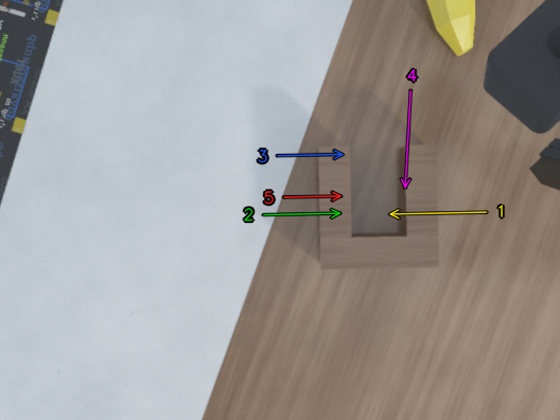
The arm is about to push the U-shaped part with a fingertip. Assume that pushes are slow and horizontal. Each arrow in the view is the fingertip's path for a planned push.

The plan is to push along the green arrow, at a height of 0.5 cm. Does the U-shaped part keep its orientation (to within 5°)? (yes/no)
yes

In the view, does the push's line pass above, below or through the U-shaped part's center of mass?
Through it

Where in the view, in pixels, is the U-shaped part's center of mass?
[376, 214]

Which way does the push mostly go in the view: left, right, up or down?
right

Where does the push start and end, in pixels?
From [263, 214] to [339, 213]
